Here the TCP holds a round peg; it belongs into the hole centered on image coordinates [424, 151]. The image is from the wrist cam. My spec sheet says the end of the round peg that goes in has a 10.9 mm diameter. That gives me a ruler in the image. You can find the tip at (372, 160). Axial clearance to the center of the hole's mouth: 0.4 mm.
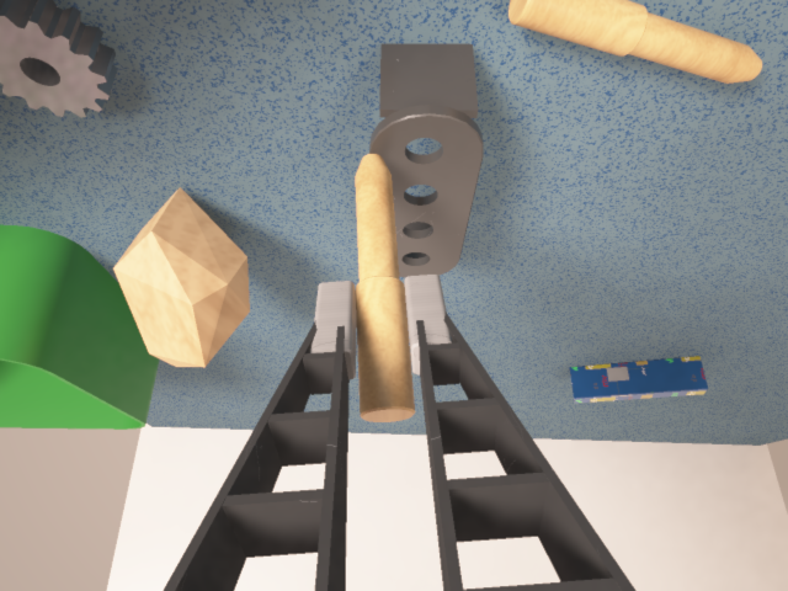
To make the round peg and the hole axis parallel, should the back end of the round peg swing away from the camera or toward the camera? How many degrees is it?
Away, 1°

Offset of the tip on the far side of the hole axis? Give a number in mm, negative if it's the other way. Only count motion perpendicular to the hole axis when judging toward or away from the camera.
3.9

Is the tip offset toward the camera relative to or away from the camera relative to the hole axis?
Away

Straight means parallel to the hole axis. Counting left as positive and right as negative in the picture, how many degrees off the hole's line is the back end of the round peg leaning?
-4°

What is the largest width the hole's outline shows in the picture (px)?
39 px

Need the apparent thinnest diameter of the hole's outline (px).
26 px

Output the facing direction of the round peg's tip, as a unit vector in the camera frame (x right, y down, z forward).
[-0.07, -0.89, 0.45]

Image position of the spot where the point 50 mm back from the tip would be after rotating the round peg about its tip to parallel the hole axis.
(367, 310)

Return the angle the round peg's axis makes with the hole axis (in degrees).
4°
